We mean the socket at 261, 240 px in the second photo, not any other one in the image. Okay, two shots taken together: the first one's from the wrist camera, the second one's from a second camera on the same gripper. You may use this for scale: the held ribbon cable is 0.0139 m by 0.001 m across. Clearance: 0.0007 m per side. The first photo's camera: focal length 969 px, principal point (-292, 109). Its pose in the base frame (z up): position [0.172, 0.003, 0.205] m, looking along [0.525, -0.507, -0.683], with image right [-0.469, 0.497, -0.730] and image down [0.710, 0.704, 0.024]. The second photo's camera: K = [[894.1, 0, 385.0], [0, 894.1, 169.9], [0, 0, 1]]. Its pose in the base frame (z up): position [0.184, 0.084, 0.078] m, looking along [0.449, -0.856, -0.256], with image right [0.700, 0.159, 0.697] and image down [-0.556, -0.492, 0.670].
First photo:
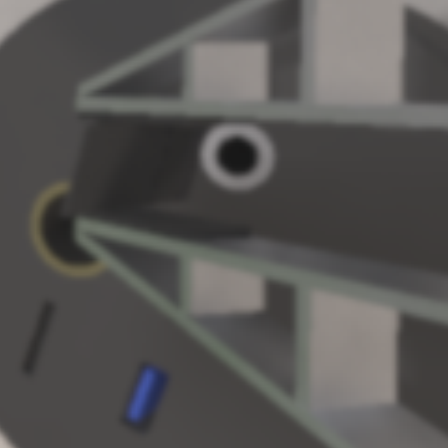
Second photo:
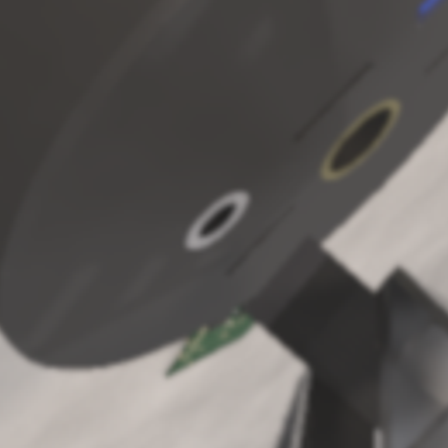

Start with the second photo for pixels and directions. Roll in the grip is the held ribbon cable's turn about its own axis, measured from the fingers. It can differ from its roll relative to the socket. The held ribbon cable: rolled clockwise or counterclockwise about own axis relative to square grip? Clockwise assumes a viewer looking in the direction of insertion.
Clockwise
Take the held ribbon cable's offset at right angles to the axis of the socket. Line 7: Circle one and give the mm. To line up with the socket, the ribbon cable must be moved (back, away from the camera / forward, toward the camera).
Back, away from the camera, 19.0 mm
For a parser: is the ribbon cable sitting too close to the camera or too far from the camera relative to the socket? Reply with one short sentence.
It is too close to the camera.
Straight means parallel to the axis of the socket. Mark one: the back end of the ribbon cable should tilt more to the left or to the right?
left
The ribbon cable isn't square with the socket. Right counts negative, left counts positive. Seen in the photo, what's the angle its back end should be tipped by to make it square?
5.3°
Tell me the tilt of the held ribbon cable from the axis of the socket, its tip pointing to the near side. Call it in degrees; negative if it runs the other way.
9.3
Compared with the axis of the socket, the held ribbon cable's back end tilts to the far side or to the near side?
Far side
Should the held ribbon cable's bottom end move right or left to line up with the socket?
Right
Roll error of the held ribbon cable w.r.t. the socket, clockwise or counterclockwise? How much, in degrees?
1.5° counterclockwise
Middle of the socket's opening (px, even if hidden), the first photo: (115, 111)
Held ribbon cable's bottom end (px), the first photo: (196, 157)
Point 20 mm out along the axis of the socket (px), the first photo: (61, 114)
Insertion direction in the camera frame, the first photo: [0.73, -0.02, 0.68]
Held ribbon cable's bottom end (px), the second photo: (276, 272)
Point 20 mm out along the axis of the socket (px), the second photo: (346, 329)
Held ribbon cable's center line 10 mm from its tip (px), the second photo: (330, 320)
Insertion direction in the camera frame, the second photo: [-0.70, -0.67, 0.26]
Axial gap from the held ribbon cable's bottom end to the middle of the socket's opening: 10.7 mm
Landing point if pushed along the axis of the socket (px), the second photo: (225, 219)
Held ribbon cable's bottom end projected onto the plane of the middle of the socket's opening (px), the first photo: (221, 154)
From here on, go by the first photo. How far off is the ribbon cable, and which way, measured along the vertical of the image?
9.0 mm toward the bottom
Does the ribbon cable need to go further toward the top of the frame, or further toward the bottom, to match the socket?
Further toward the top
